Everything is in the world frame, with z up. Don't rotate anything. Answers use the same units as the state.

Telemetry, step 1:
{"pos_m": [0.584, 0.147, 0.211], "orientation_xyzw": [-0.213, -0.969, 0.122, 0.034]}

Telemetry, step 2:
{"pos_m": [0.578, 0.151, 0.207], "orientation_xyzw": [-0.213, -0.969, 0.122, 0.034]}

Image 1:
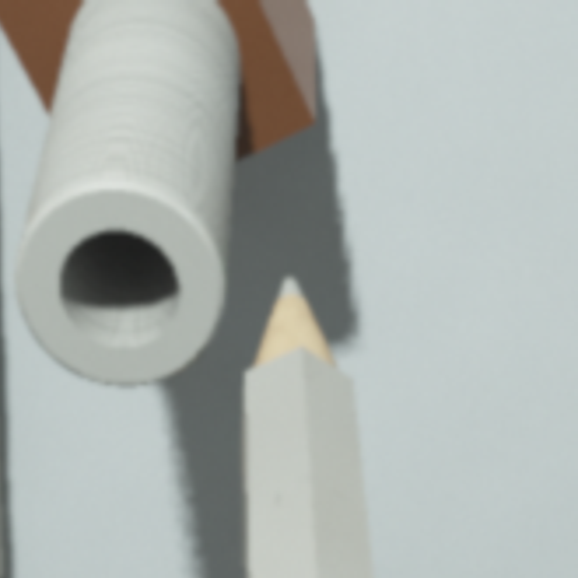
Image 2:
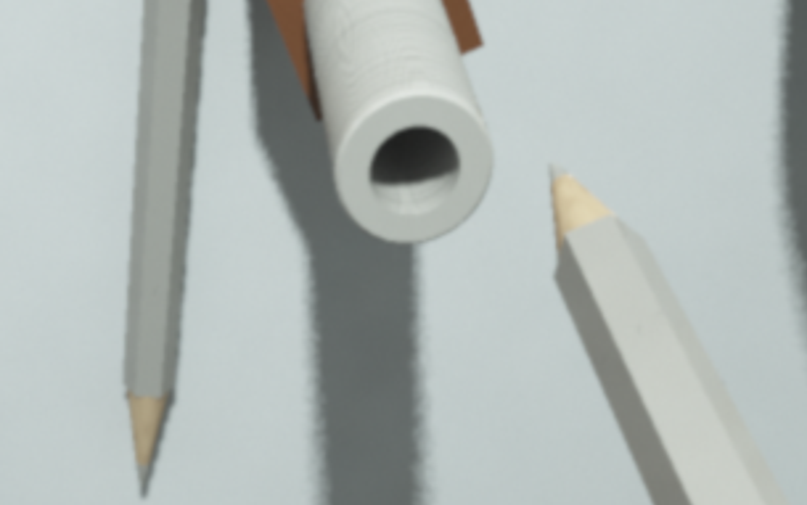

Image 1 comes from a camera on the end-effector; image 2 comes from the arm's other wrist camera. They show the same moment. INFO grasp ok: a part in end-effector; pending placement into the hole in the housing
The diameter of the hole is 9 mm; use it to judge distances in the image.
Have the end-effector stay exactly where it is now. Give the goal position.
[0.578, 0.151, 0.207]
